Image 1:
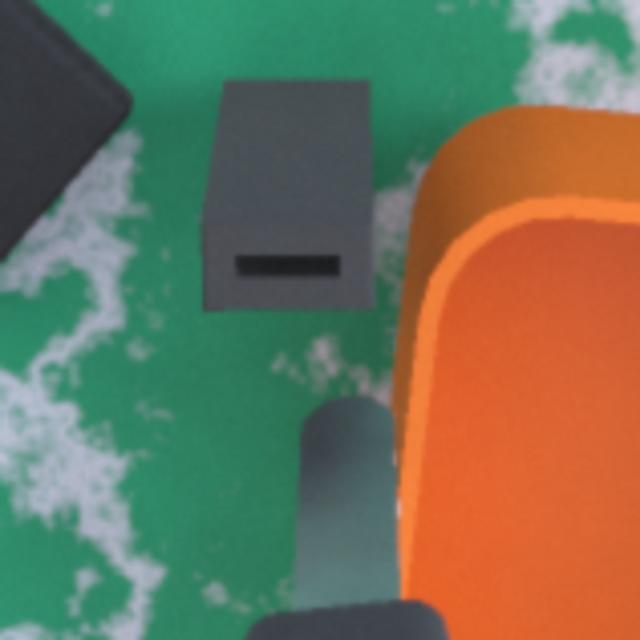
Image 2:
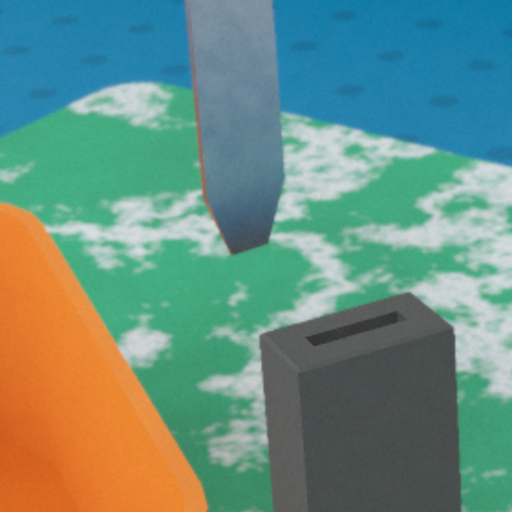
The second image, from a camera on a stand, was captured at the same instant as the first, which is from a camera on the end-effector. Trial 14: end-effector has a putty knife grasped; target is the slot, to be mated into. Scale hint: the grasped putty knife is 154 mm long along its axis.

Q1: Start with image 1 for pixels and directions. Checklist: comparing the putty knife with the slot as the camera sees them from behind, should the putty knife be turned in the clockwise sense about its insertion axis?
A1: Yes
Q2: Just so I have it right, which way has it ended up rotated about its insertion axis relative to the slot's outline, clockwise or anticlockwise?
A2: Anticlockwise
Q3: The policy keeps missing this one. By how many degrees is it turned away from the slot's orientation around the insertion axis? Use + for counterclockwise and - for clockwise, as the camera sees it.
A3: 6°
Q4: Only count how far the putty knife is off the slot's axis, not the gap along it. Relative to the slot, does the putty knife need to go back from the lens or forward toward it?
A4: Forward toward the lens, 13.2 mm.
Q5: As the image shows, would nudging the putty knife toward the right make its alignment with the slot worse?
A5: Yes
